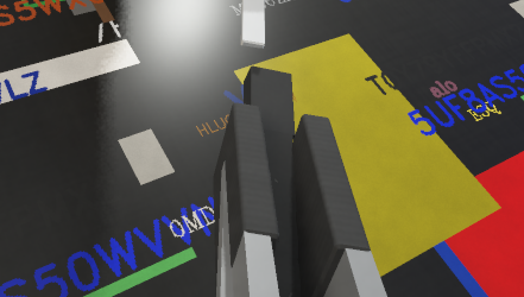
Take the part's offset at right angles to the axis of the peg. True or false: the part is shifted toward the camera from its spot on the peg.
False

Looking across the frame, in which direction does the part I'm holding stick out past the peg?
To the right.

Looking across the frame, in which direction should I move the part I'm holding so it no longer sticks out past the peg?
To the left.

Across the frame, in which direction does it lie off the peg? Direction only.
right
